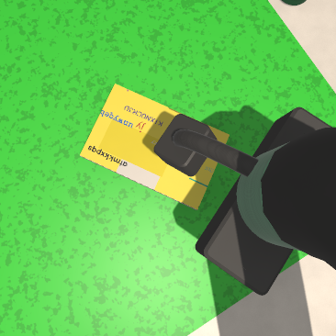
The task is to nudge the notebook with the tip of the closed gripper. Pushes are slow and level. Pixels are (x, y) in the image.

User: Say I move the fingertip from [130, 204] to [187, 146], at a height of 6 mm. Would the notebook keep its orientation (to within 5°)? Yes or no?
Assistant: No
